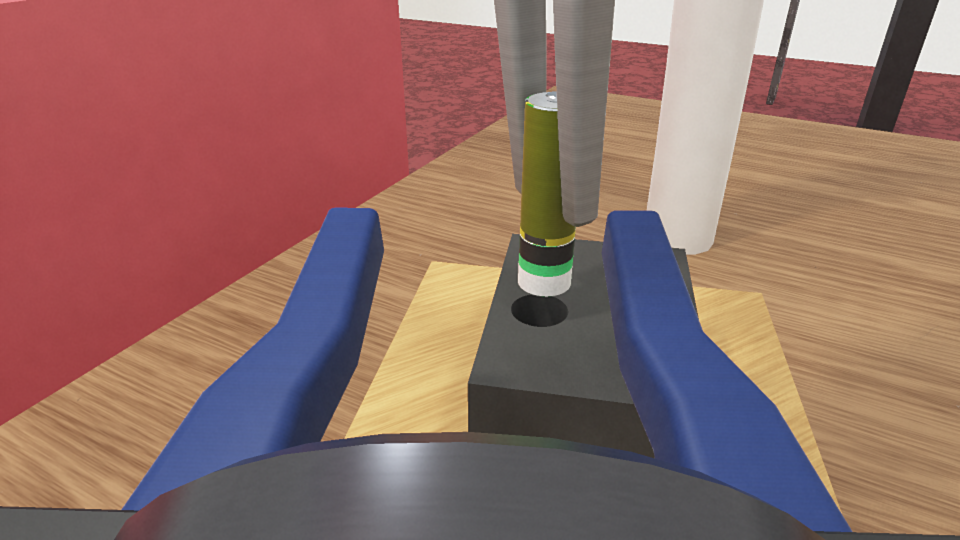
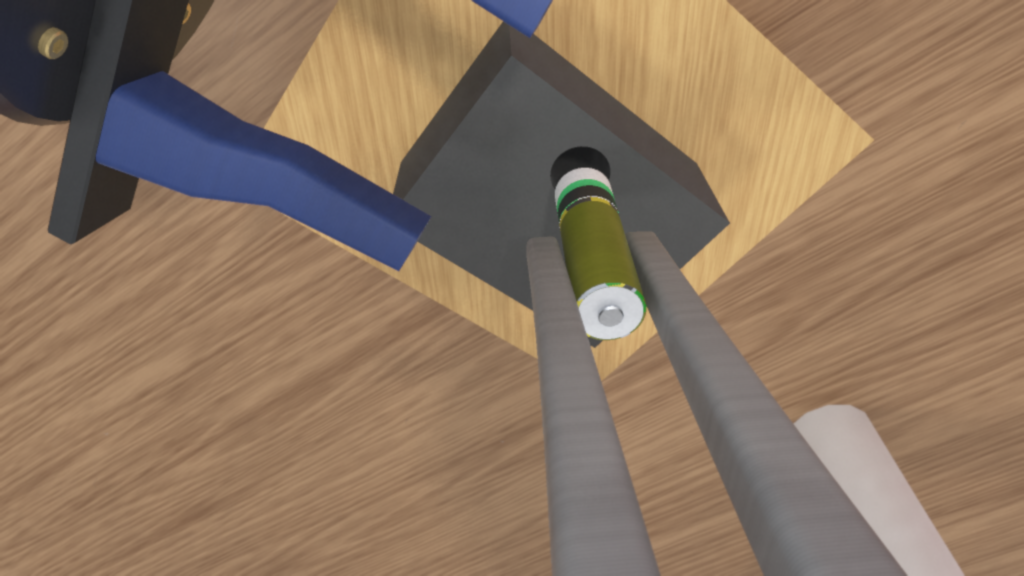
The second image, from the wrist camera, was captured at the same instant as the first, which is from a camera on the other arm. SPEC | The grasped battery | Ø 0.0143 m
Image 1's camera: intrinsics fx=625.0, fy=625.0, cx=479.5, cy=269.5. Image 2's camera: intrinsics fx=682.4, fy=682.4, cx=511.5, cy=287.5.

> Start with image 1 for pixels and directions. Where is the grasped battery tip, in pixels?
(544, 282)

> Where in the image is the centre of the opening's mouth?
(539, 309)

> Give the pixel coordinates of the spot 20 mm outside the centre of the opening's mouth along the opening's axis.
(543, 247)

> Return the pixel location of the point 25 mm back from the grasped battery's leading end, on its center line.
(549, 198)

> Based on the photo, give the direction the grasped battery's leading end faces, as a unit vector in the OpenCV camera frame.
[0.00, 0.85, 0.52]

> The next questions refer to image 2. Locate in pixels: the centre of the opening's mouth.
(580, 174)

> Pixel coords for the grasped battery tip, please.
(582, 192)

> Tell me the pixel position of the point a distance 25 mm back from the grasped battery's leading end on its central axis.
(594, 245)

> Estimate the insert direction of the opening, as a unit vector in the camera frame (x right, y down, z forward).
[-0.02, -0.59, 0.81]

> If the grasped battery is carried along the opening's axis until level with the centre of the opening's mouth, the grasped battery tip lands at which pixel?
(579, 177)

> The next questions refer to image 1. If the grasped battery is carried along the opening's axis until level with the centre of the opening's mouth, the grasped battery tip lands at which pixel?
(542, 309)

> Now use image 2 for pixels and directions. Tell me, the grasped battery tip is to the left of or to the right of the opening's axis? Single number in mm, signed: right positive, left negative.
0

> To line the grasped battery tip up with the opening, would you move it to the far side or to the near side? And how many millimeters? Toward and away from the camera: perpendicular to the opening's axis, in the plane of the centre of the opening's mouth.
Near side, 1 mm

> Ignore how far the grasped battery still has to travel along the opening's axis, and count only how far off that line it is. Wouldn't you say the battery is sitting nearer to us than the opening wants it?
No

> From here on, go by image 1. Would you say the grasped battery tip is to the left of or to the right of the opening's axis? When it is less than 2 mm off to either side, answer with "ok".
ok

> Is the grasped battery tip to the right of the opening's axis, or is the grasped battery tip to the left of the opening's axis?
Right
